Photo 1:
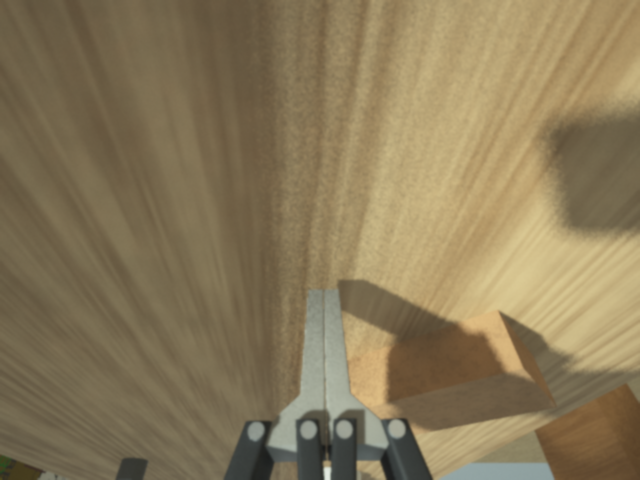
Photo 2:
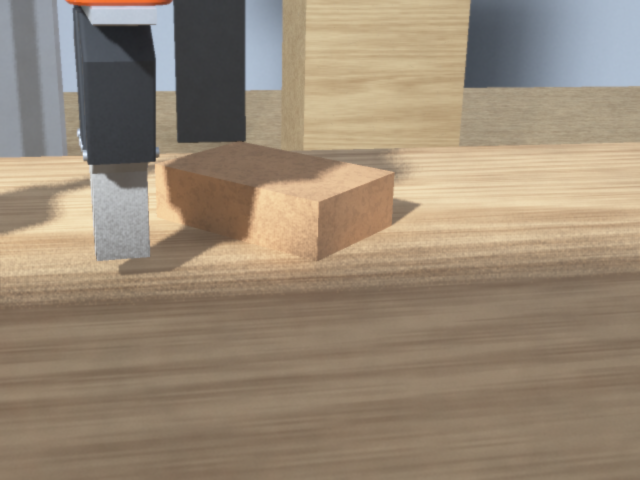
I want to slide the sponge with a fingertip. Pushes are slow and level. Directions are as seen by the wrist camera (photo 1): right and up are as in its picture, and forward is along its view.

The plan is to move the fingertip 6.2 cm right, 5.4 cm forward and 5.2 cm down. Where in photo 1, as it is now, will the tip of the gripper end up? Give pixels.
(428, 374)

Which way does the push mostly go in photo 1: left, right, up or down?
right

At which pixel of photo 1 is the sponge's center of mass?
(435, 385)

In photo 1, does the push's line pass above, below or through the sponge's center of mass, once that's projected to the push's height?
Through it

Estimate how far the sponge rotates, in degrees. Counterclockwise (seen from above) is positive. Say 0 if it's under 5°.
0
